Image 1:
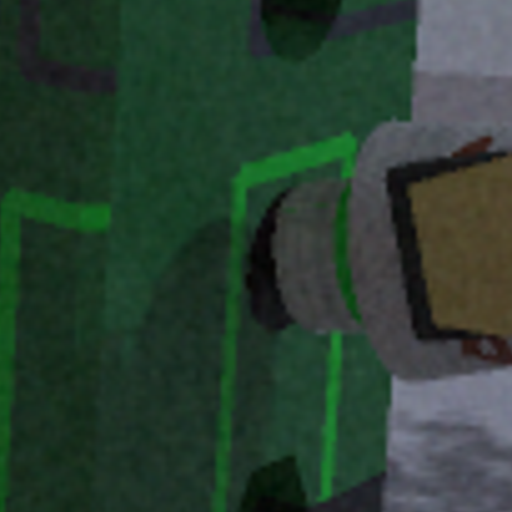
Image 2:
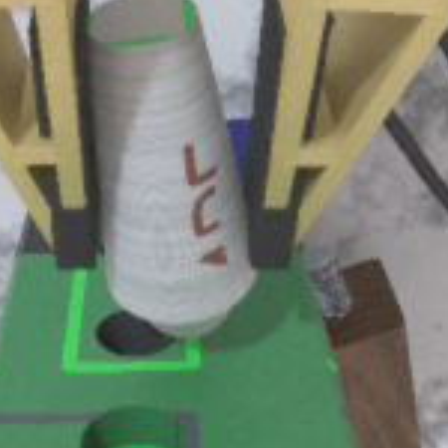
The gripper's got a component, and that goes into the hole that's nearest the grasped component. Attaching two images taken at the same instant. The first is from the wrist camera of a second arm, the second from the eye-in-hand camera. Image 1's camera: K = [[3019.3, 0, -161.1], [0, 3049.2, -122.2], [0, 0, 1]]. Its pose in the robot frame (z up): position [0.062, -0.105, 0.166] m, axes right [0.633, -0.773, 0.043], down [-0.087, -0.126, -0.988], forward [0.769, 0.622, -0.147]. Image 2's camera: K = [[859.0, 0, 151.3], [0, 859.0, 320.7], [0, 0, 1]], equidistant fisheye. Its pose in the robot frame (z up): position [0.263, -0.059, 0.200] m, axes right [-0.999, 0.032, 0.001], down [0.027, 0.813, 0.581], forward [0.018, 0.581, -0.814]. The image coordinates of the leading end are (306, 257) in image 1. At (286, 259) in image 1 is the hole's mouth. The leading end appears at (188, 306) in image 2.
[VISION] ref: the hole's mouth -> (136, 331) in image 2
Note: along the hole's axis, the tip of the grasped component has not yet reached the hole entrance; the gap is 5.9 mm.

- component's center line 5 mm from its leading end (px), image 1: (366, 253)
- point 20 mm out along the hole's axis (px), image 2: (130, 205)
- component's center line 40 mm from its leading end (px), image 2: (147, 51)
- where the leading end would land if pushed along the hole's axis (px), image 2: (188, 341)
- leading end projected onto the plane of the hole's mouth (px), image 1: (240, 242)
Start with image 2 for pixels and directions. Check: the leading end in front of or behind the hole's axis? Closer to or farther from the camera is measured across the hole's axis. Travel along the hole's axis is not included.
in front
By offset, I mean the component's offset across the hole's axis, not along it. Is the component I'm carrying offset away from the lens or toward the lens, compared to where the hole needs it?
It's offset toward the lens.
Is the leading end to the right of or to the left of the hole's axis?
right
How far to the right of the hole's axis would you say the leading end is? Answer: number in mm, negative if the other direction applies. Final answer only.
7.2
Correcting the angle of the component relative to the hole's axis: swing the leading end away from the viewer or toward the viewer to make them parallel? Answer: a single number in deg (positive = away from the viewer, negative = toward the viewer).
-14.2
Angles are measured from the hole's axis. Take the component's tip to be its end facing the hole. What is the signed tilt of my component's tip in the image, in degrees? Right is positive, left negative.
6.0°
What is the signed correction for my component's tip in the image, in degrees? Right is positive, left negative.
-6.0°
